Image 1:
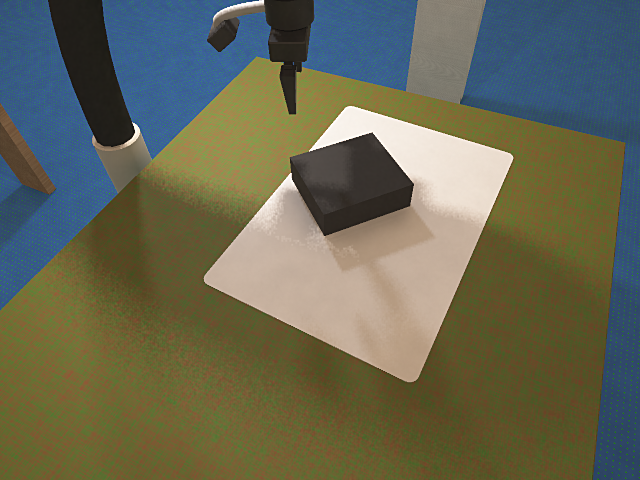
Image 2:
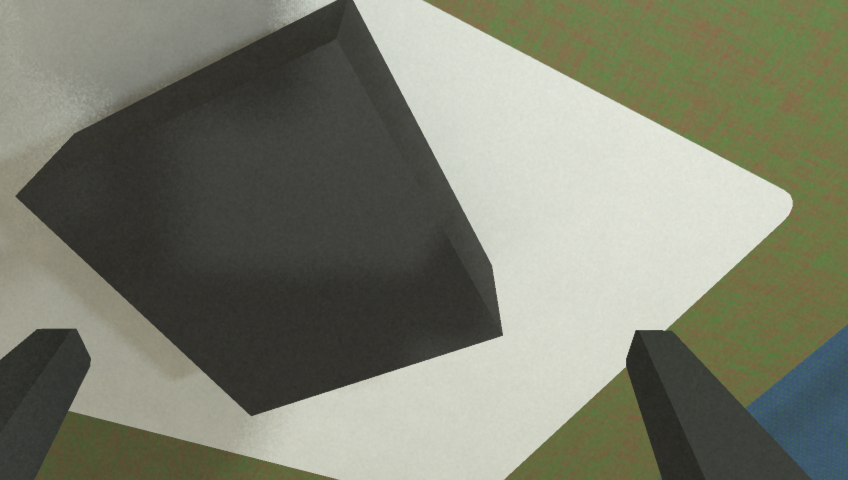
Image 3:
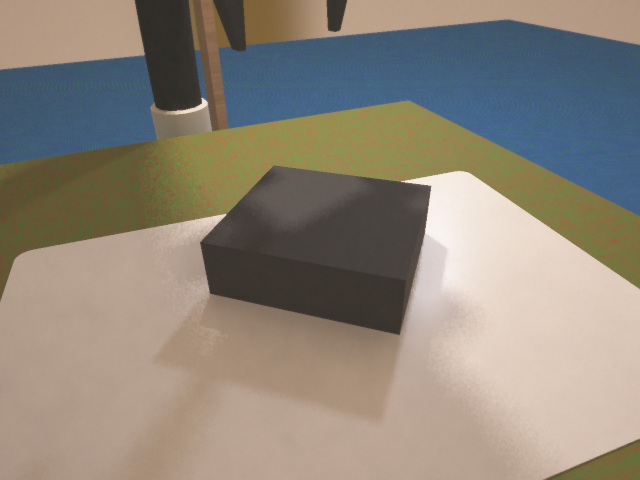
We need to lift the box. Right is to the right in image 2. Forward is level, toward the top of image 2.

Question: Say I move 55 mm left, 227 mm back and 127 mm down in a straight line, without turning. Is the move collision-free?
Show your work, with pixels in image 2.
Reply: Path of the gripper's tip: (359, 344) to (307, 445)
Height above the table: 170 mm to 43 mm
Nothing is in the way.
Answer: Yes
